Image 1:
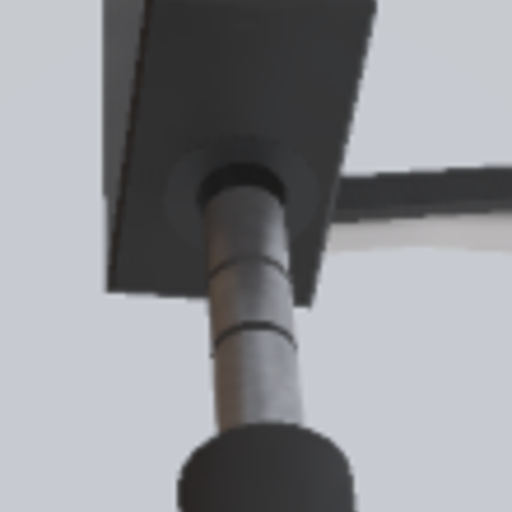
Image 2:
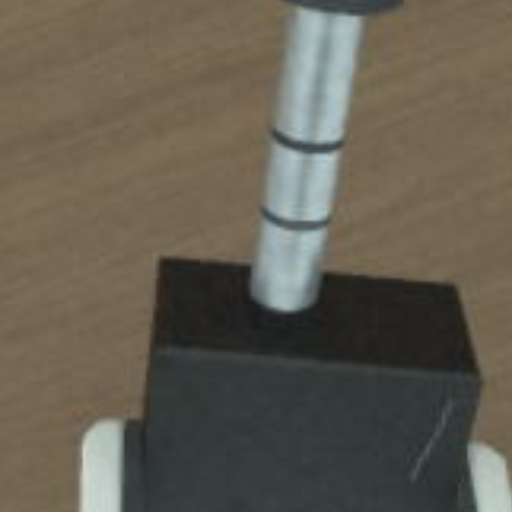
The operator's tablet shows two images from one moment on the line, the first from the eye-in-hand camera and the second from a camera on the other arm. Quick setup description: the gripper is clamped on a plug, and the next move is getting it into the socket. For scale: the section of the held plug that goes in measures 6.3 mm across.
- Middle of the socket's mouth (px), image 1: (241, 197)
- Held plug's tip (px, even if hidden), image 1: (242, 210)
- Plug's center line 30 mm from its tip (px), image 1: (265, 485)
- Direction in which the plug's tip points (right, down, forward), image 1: [-0.06, -0.68, 0.73]
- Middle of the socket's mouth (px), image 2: (279, 315)
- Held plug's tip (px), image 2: (281, 300)
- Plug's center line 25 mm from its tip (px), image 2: (322, 44)
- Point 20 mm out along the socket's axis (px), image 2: (310, 117)
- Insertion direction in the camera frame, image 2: [-0.11, 0.83, 0.55]
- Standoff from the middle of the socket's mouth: 2 mm
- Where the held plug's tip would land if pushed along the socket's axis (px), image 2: (279, 315)
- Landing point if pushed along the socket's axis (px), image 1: (241, 197)
